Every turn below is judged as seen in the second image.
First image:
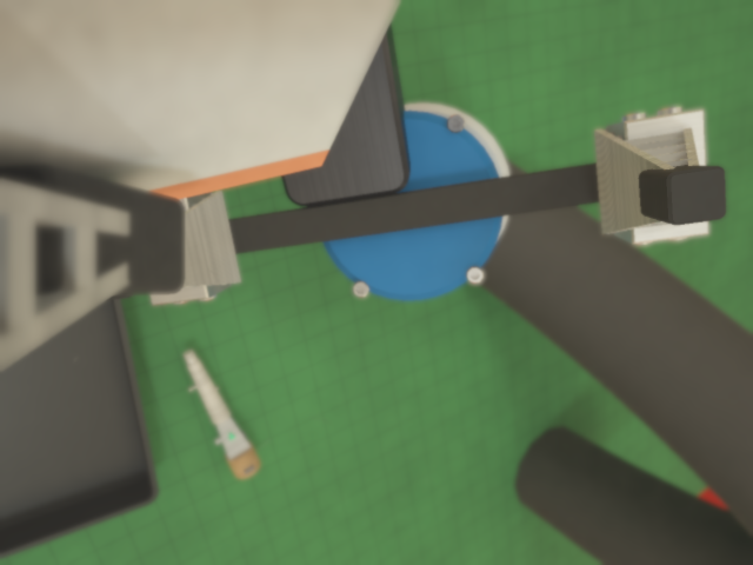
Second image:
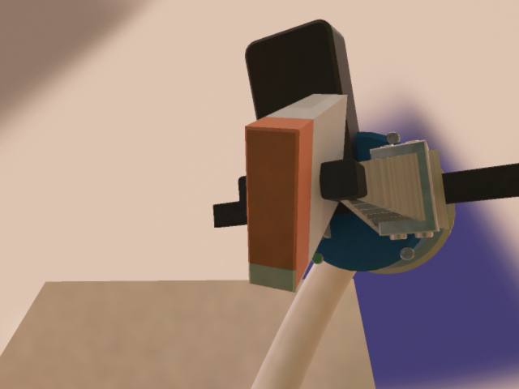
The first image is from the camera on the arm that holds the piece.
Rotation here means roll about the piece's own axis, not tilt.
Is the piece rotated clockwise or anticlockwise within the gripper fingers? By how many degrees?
Clockwise, 15 degrees
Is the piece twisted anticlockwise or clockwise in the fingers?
Clockwise
